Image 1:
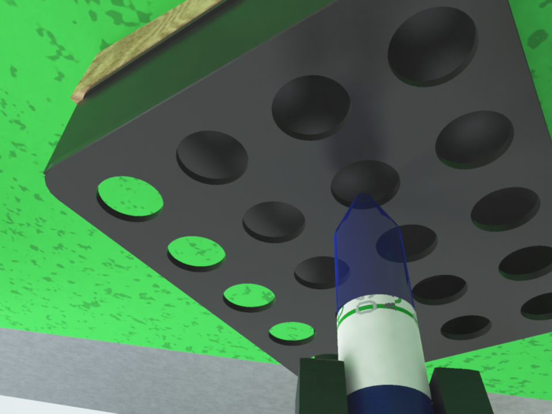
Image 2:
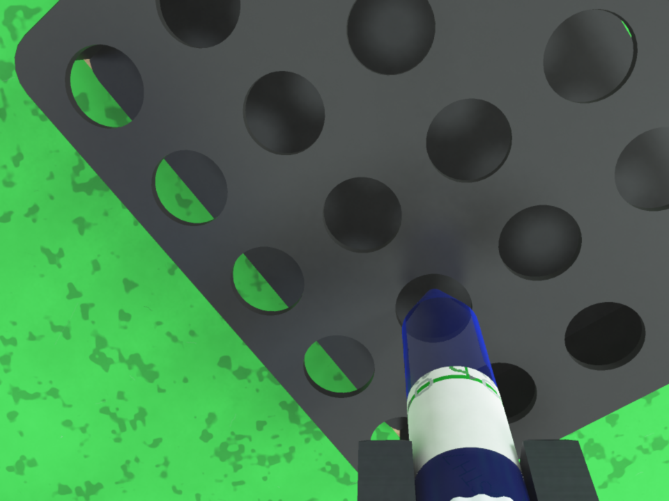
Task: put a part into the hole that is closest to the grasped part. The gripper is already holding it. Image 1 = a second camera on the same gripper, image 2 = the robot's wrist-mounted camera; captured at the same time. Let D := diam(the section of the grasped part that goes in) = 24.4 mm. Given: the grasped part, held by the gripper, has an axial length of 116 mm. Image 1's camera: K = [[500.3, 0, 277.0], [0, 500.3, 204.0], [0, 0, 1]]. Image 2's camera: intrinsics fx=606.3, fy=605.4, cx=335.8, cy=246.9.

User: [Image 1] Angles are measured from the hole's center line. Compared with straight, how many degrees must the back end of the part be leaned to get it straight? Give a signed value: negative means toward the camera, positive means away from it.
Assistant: +5.4°

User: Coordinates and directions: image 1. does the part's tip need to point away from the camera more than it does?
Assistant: no

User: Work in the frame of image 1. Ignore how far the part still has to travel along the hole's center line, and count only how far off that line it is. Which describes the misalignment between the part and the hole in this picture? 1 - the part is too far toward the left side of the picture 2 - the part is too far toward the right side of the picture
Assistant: 1

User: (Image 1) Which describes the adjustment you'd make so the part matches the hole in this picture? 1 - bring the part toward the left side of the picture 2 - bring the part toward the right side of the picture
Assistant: 2

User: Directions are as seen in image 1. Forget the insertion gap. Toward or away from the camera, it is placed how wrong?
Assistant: Too far away from the camera

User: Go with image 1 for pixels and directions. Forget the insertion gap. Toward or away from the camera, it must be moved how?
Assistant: Toward the camera

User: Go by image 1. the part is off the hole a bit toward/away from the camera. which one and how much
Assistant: away, 5 mm
